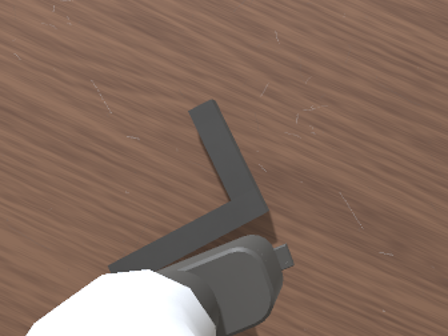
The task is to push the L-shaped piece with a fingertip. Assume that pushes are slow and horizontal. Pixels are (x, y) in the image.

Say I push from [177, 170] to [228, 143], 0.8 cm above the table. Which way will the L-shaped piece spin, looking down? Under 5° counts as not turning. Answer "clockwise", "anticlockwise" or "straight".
clockwise
